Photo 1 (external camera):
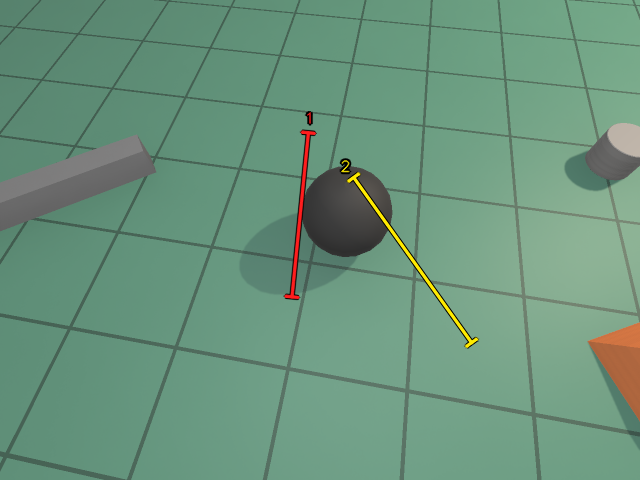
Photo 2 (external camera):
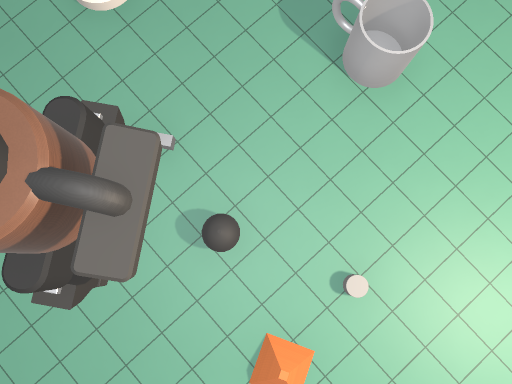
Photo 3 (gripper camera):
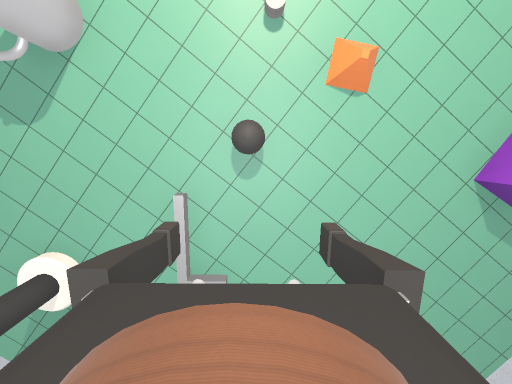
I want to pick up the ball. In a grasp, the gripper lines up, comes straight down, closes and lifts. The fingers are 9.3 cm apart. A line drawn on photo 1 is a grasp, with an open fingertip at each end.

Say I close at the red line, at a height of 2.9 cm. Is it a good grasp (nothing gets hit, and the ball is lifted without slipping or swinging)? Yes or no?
No
